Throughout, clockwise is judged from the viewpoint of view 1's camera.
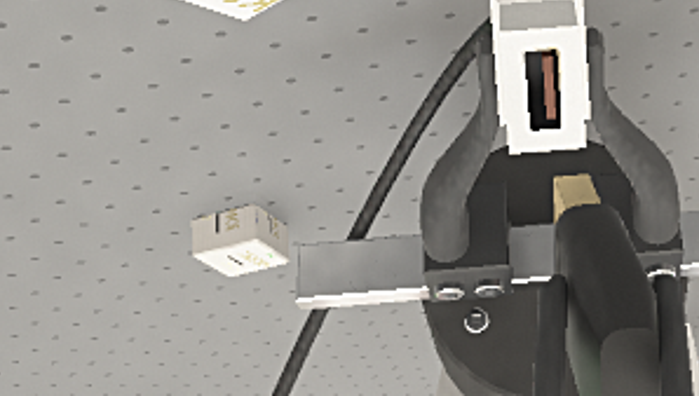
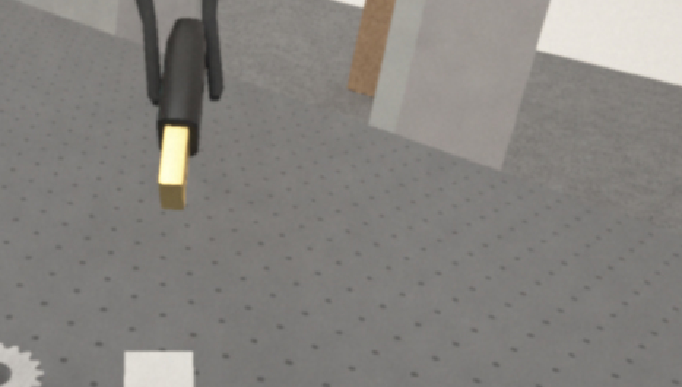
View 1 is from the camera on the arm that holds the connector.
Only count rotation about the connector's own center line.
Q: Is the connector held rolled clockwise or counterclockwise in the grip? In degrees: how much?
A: clockwise, 1 degree
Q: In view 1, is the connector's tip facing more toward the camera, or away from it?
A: away
